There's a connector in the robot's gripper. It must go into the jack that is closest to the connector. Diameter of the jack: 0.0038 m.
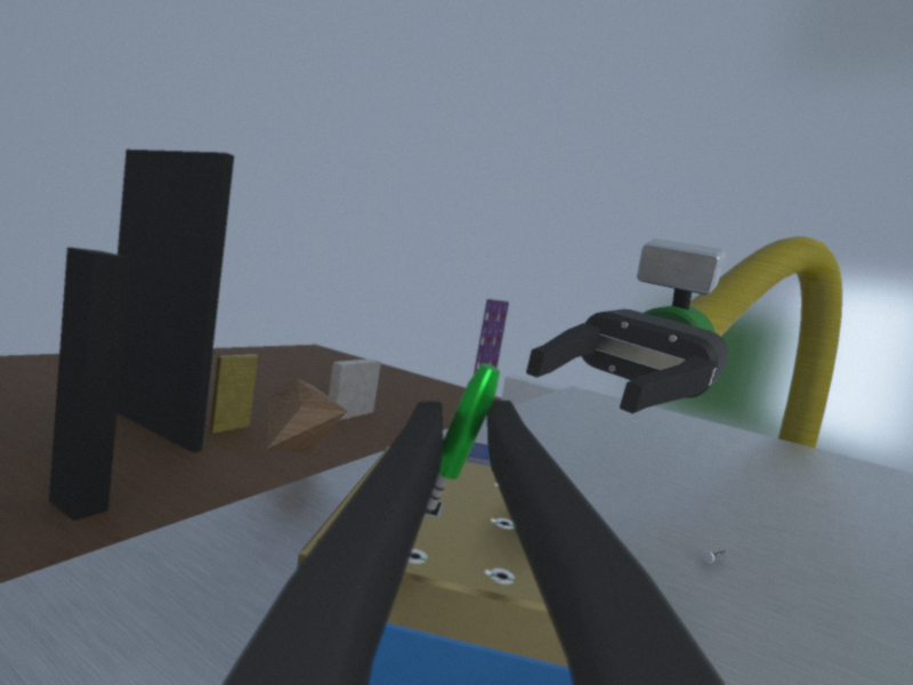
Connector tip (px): (429, 507)
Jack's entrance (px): (415, 556)
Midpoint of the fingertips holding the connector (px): (464, 422)
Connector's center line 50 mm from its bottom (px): (490, 369)
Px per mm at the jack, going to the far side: 1.7
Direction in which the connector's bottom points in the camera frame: [-0.37, 0.90, 0.22]
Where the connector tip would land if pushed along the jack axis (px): (421, 556)
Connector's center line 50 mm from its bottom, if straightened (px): (455, 356)
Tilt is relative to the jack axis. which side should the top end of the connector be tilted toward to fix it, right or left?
left
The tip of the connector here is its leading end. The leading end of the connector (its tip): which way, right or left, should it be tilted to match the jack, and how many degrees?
Right, 13°
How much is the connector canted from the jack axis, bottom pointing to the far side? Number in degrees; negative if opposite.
6
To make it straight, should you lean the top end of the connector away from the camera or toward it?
away
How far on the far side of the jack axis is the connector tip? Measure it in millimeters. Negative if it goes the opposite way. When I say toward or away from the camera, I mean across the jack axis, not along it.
0
